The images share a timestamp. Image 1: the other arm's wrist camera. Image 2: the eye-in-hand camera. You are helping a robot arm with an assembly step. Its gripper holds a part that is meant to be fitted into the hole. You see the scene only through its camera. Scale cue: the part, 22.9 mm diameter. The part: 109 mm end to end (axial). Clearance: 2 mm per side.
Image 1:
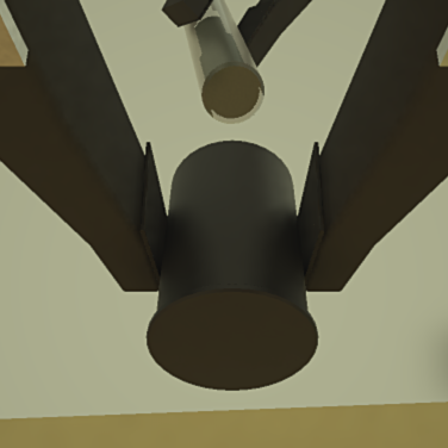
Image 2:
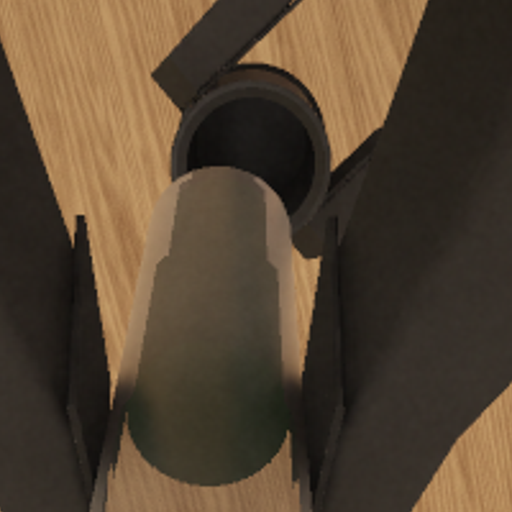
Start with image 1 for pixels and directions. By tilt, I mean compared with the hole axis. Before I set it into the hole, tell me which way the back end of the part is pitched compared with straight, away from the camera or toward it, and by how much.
Away from the camera by 7°
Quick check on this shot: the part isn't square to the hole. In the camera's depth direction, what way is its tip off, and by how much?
Toward the camera, 7°
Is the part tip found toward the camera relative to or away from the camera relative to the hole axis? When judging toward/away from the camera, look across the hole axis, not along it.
Away
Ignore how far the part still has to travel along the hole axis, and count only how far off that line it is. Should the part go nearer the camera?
Yes
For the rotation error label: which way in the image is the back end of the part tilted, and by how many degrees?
Left, 8°
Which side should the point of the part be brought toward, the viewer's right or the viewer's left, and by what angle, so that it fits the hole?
The viewer's left, 8°
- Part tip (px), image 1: (233, 94)
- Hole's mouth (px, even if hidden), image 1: (232, 191)
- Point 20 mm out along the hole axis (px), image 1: (232, 149)
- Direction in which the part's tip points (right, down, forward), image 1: [0.14, 0.65, -0.74]
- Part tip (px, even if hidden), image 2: (219, 235)
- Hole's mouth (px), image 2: (250, 166)
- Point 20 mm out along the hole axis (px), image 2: (250, 179)
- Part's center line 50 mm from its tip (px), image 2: (210, 376)
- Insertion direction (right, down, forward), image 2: [0.04, -0.40, 0.91]
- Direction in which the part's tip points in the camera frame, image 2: [0.03, -0.56, 0.83]
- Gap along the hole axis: 62 mm
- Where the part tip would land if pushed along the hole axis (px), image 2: (227, 184)
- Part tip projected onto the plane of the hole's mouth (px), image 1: (234, 208)
